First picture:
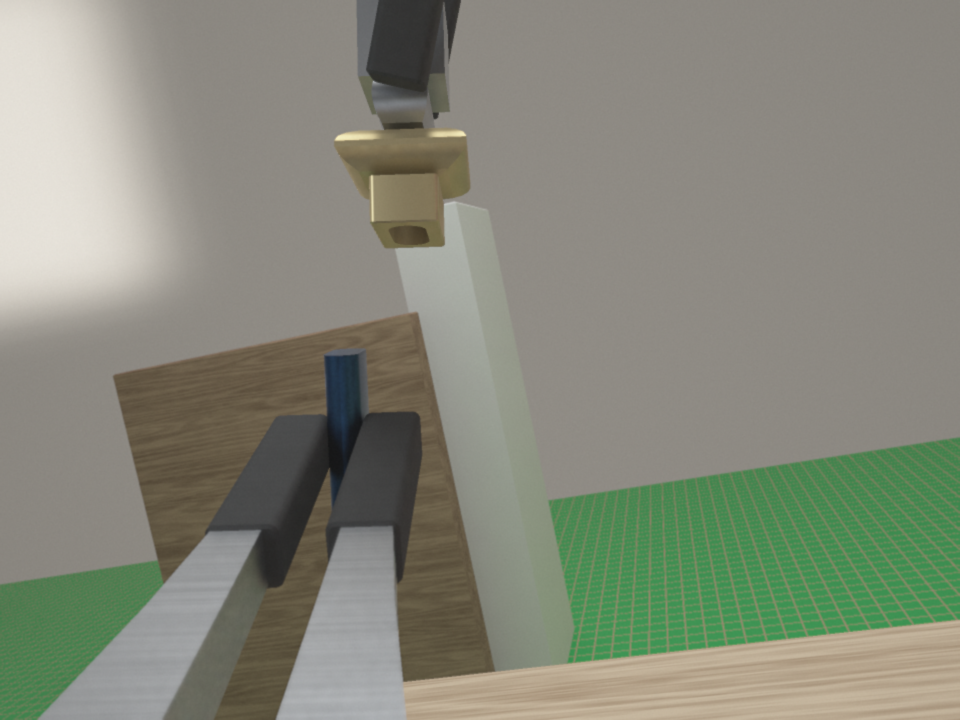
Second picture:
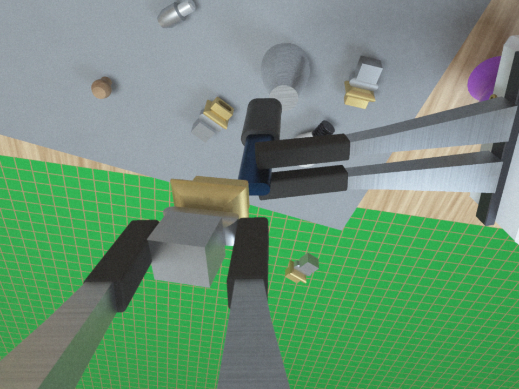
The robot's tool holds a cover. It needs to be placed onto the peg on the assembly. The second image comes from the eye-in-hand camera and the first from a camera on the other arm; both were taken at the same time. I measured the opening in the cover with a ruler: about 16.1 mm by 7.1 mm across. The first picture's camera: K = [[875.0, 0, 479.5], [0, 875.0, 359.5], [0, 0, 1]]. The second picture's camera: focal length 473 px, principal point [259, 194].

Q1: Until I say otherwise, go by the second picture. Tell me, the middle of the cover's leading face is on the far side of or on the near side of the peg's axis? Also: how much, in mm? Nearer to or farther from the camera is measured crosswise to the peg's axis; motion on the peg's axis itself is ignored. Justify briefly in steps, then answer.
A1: The second picture: leading end at [222, 191], peg at [252, 189]
The first picture: leading end at [409, 235], peg at [345, 351]
Let g be the gap along the axis, d the offset away from the second picture's camera, and s the offset to the right in the second picture
s ≈ -12.2 mm
In the second picture it looks 2.6 mm out along the axis: 0.52 g + 0.85 d + 0.05 s = 2.6
In the first picture it looks 21.9 mm out along the axis: 1.0 g + 0.03 d - 0.07 s = 21.9
Solving: g = 21.3 mm, d = -9.3 mm
So: near side, 9.3 mm

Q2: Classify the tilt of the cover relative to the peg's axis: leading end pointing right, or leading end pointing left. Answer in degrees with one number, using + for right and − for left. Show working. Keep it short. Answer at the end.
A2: Leading end at [222, 191]
30 mm back along its center line: [195, 236]
If it were straight, that would be at [211, 237]
The difference has a component of 16.0 px left
At about 2.95 px/mm, that's 16.0 / 2.95 = 5.4 mm
Its tail end leans asin(5.4 / 30) = 10° that way, so its leading end points right
So: +10

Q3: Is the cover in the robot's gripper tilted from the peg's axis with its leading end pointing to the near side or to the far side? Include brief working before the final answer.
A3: Leading end at [222, 191]
30 mm back along its center line: [195, 236]
If it were straight, that would be at [211, 237]
The difference has a component of 2.8 px to the far side
At about 2.33 px/mm, that's 2.8 / 2.33 = 1.2 mm
Its tail end leans asin(1.2 / 30) = 2° that way, so its leading end points to the near side
So: near side

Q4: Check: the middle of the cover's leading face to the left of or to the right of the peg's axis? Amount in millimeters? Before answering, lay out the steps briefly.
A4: Leading end at [222, 191], peg at [252, 189]
Gap along the axis ≈ 21.4 mm
Pushed straight on, it lands at [229, 165]
Its miss has a component of 27.9 px left
Scale that way ≈ 2.29 px/mm
Offset = 27.9 / 2.29 = 12.2 mm
So: left, 12.2 mm

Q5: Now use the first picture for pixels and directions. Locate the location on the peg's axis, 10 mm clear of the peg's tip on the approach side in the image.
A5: [342, 297]

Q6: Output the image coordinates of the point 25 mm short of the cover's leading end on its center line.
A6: [406, 111]

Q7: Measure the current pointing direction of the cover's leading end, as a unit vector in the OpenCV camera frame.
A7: [0.03, 1.00, -0.09]

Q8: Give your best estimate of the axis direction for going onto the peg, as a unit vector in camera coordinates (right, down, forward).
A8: [0.03, 1.00, 0.09]

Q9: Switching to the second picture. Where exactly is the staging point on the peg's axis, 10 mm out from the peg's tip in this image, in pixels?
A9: [251, 201]

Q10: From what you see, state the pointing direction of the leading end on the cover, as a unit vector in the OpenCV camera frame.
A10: [0.25, -0.52, 0.82]

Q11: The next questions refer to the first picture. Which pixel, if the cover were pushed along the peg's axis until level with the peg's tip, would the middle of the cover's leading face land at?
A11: [414, 345]

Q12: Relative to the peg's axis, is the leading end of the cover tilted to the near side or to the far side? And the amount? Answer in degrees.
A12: near side, 11°

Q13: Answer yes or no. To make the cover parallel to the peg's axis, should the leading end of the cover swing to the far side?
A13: yes
